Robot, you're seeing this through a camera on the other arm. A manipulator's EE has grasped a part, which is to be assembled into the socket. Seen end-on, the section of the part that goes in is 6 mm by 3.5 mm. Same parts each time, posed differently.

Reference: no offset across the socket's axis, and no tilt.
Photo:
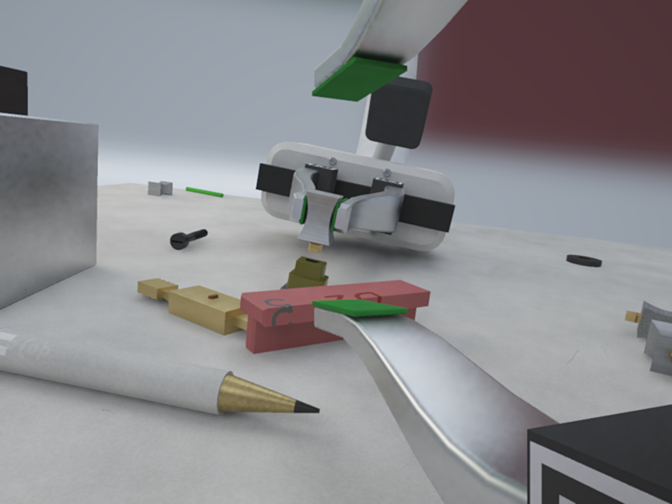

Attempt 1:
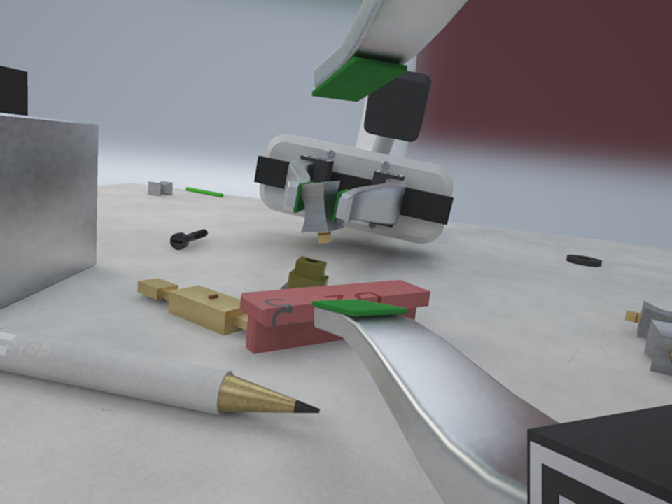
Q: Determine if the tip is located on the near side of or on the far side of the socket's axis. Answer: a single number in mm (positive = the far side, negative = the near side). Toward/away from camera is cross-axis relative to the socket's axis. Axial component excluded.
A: -1
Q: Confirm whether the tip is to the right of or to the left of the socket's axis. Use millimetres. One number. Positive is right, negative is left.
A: 4
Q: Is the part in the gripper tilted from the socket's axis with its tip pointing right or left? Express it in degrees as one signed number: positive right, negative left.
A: 17
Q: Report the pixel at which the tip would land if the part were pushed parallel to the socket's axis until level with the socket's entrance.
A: (320, 262)

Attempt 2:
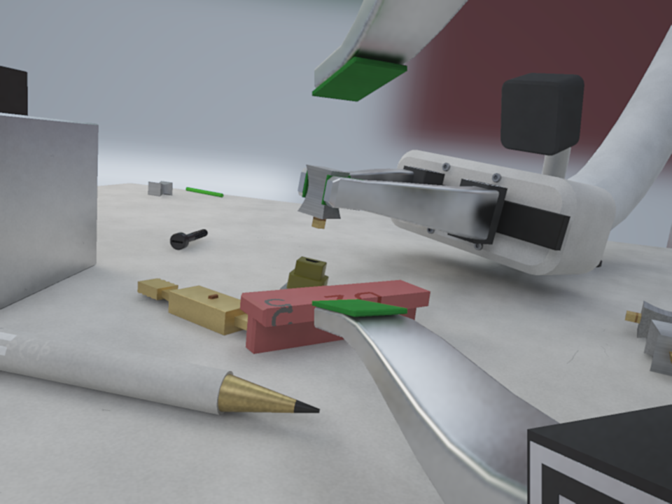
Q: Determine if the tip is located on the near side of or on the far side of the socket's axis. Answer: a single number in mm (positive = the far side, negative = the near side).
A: 1
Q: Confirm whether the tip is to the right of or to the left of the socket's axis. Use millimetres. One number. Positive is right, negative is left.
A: -1
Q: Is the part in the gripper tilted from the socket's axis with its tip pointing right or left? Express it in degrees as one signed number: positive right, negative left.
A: 0
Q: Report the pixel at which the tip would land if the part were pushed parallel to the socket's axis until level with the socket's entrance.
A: (310, 260)

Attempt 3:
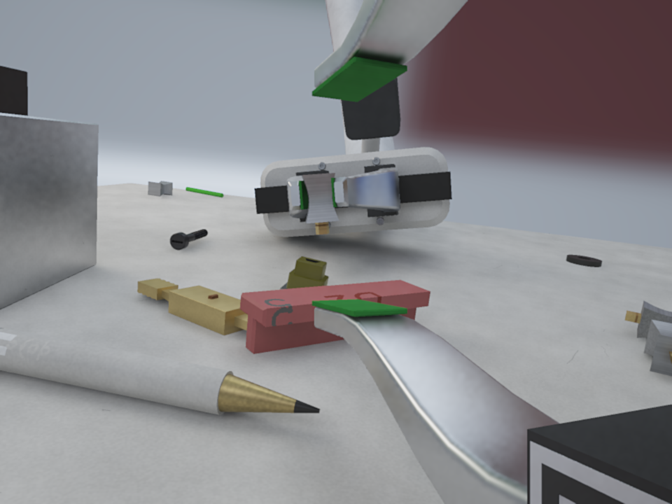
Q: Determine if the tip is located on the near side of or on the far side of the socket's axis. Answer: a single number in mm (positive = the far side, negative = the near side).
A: 3
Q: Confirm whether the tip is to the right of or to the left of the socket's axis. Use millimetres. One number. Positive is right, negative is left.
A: 2
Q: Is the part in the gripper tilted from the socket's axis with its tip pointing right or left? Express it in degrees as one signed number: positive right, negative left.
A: 16
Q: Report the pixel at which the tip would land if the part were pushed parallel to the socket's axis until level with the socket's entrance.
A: (317, 260)

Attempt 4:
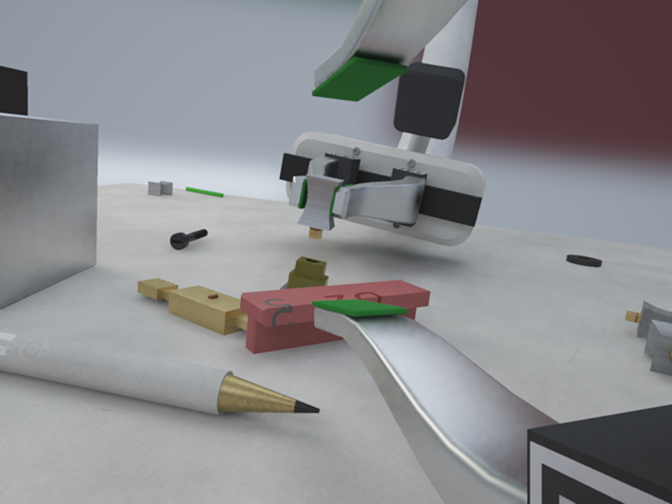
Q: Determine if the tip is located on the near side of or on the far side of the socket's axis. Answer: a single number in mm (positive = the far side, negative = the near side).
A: -5
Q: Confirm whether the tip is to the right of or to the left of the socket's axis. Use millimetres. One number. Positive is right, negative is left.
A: -1
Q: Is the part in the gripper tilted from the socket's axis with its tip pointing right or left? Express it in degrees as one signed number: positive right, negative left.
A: 0
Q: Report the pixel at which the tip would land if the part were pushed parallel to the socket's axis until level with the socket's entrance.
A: (308, 262)

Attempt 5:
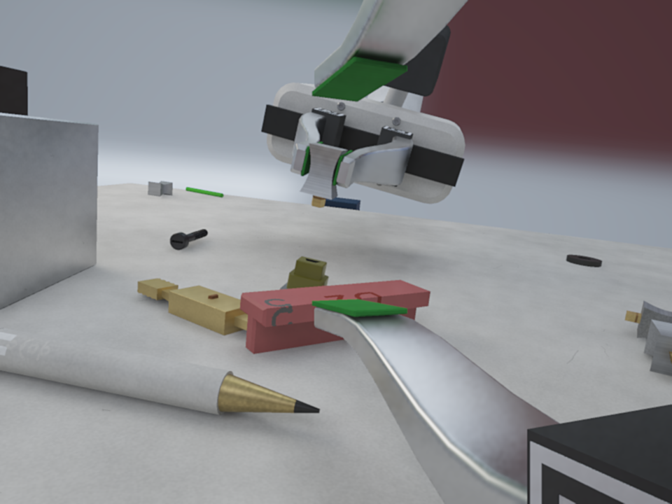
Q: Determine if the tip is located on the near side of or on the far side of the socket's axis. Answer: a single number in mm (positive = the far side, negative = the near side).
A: 1
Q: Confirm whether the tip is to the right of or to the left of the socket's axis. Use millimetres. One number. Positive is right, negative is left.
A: -3
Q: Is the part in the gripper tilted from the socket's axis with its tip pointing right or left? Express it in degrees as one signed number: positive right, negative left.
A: -1
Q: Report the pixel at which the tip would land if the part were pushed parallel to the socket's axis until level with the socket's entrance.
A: (306, 259)

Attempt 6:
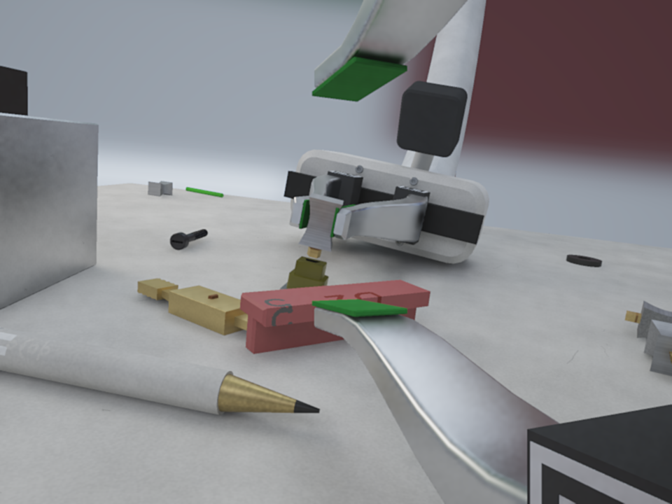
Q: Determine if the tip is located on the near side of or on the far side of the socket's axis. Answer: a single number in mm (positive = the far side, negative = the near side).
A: -3
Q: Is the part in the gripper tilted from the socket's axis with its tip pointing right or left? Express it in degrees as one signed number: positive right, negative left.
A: -2
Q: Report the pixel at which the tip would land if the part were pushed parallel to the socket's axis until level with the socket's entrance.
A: (311, 262)

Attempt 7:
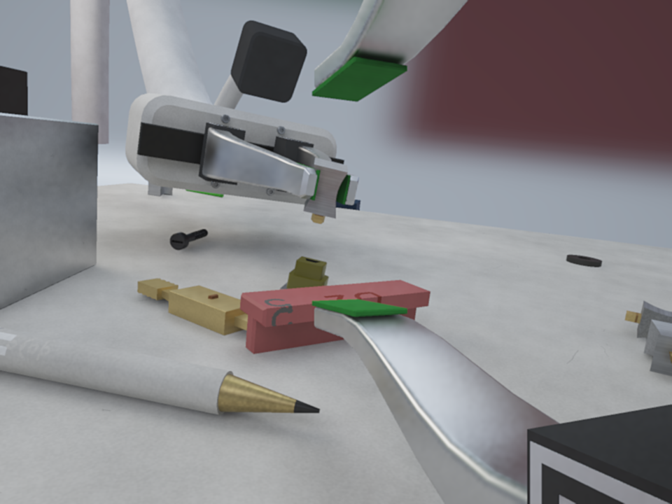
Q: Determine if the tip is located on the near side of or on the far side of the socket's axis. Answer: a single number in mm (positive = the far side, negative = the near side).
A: 1
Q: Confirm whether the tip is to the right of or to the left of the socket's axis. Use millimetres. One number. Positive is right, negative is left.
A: -1
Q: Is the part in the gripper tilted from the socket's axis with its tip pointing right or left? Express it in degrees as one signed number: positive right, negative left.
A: -3
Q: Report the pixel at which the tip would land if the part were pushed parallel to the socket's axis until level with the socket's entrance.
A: (309, 259)
